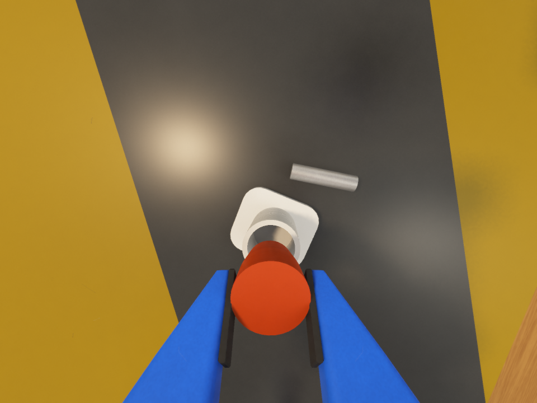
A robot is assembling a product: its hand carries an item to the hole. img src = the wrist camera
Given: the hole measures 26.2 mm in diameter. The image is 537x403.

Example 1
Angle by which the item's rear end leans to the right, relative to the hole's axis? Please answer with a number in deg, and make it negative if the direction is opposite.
+3
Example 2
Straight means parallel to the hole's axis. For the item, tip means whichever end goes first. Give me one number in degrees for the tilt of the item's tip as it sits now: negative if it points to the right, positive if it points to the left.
+3°
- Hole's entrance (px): [271, 248]
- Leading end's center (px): [269, 262]
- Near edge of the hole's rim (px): [274, 225]
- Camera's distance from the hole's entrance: 12.7 cm
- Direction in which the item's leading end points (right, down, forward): [0.00, -0.15, 0.99]
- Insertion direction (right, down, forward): [0.06, -0.14, 0.99]
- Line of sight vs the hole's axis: 20°
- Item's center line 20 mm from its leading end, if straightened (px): [267, 283]
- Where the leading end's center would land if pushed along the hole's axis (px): [271, 248]
